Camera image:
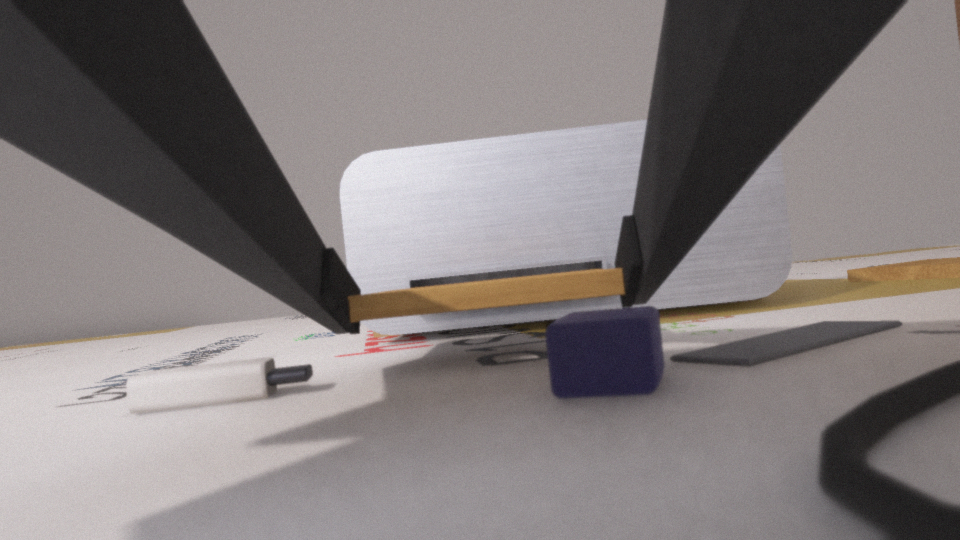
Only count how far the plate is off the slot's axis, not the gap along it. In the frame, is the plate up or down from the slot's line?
It's down from the line in the frame.
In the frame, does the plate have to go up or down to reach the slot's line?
It has to go up in the frame.
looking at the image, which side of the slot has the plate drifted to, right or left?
left
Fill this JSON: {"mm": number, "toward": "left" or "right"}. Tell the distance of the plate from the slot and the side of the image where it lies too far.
{"mm": 3, "toward": "left"}
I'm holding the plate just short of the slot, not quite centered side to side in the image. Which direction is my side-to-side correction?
Rightward.
